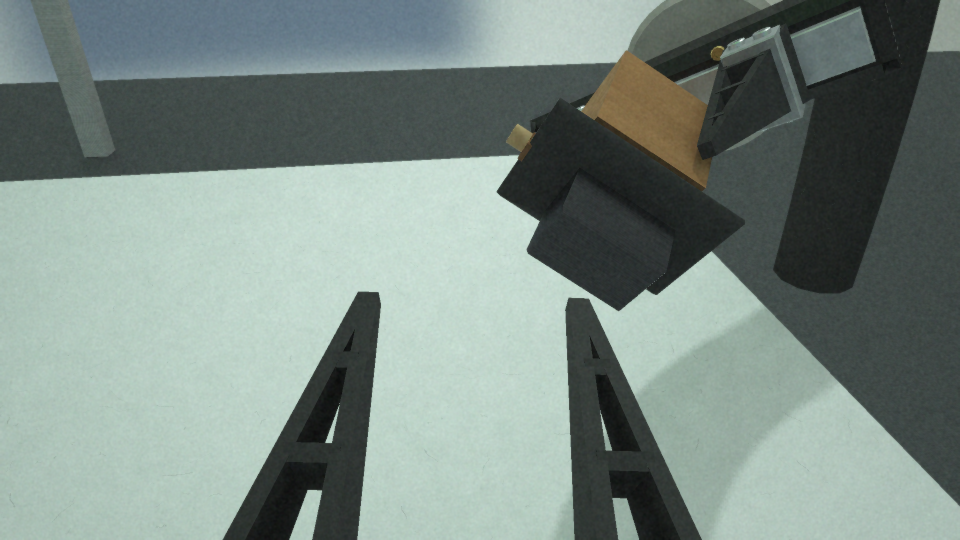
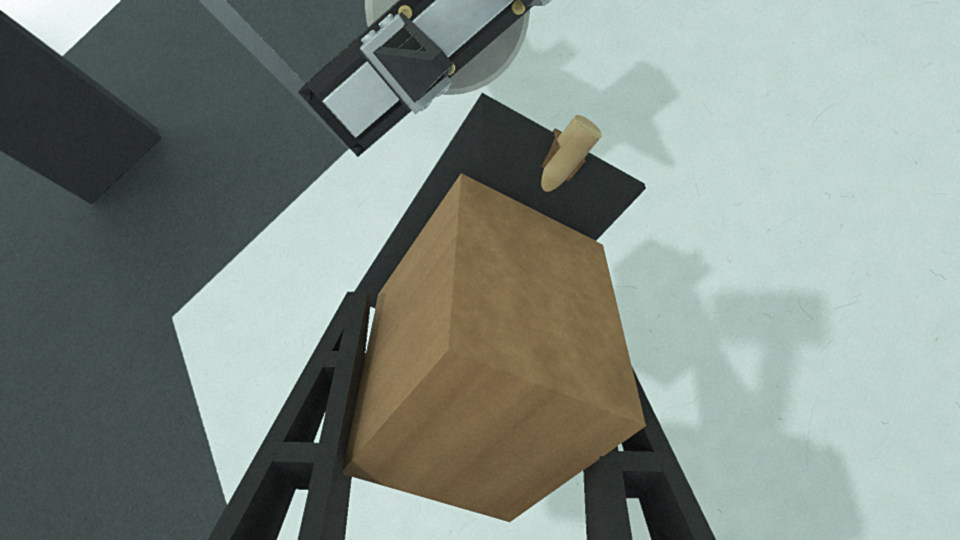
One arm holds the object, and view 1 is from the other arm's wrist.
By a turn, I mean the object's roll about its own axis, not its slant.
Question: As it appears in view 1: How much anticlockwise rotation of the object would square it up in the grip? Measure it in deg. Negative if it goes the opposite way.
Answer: -29
